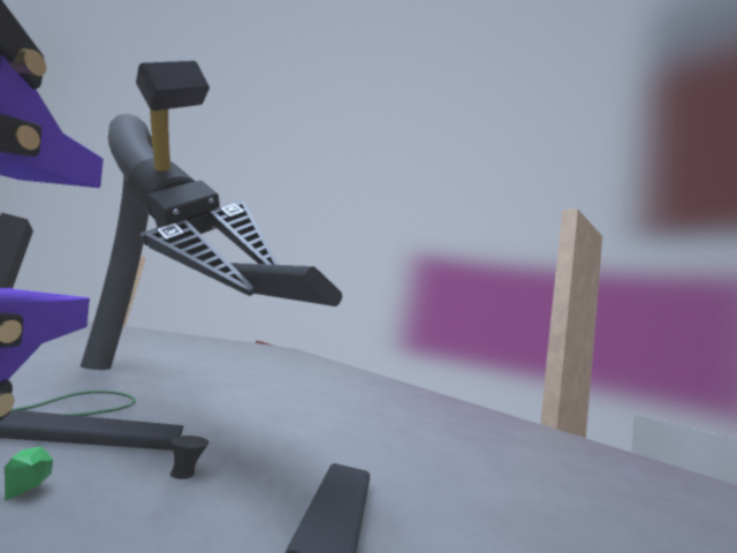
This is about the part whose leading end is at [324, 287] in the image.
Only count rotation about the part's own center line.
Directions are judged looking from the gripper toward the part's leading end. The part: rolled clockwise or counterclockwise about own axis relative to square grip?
Clockwise
